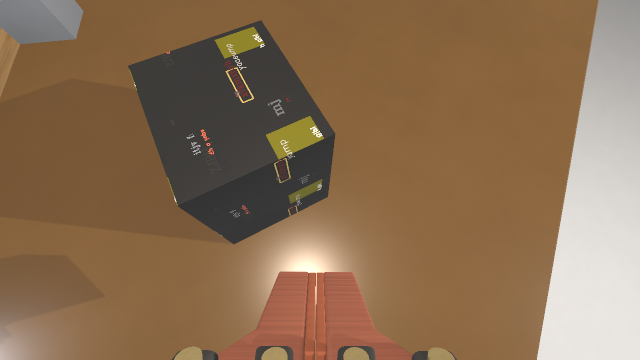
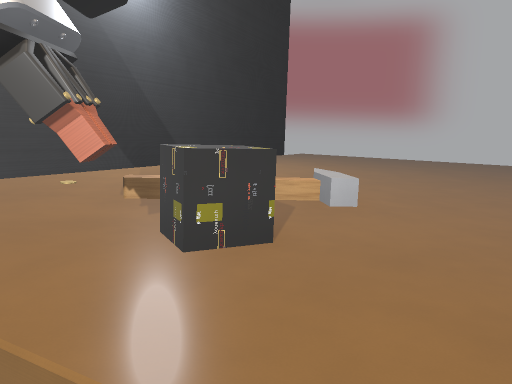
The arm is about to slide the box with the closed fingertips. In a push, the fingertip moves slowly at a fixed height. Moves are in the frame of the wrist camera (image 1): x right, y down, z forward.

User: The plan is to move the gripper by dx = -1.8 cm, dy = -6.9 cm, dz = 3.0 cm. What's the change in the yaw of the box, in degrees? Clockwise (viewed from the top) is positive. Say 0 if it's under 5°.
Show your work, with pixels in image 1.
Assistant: The push goes from [315, 301] to [274, 100].
In image 1, it goes mostly up.
The center of mass is at [246, 143]. Projected to the push's height, it's at [229, 106].
The push's line passes right of the center of mass.
Pushing up, right of the center of mass, turns it counterclockwise.
Answer: -20

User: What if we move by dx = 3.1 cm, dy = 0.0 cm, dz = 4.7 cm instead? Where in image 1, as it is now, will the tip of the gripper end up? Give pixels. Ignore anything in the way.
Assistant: [382, 257]
